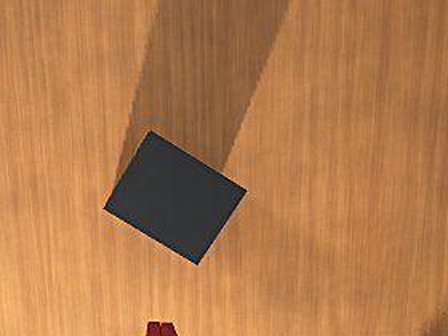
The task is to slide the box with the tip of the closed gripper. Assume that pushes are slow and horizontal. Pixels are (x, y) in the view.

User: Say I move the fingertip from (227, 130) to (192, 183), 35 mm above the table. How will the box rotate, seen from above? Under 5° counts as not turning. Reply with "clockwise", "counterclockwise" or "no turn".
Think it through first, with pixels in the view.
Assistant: In the view, it goes mostly down.
The center of mass is at (169, 191).
The push's line passes right of the center of mass.
Pushing down, right of the center of mass, turns it clockwise.
Answer: clockwise
